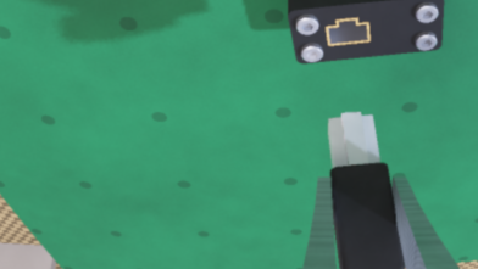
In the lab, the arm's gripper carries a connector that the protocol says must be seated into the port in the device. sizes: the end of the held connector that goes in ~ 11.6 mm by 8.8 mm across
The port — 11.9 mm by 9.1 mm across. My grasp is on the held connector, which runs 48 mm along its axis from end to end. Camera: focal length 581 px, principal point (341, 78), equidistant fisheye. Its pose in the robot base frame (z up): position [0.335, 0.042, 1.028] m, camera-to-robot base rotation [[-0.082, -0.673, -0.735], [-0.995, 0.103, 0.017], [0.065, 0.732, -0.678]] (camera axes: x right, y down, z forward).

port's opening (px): (348, 34)
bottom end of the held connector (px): (349, 121)
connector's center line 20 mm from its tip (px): (360, 191)
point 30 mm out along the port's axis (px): (356, 108)
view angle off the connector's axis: 62°
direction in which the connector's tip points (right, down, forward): [-0.12, -0.84, 0.53]
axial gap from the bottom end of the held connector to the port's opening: 35 mm
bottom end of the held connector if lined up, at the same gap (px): (357, 124)
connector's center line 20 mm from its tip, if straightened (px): (355, 185)
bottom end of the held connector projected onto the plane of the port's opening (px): (341, 31)
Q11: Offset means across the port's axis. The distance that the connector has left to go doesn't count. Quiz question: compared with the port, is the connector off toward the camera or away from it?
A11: Toward it
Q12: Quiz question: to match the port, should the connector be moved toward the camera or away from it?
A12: Away from it
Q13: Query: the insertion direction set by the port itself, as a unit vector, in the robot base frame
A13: [0.00, 0.00, -1.00]
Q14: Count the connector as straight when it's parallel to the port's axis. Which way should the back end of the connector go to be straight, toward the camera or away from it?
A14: Toward the camera, by 11°.
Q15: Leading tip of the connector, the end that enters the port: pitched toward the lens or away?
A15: Toward the lens
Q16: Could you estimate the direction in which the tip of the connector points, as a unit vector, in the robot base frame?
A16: [0.19, 0.05, -0.98]
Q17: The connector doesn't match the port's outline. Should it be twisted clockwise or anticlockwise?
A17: anticlockwise
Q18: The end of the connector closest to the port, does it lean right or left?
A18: It leans left.
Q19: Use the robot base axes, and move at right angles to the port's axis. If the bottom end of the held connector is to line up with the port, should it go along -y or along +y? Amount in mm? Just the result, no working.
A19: -y, 2 mm
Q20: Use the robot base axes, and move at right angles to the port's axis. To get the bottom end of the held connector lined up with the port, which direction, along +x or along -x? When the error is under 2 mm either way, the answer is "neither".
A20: neither
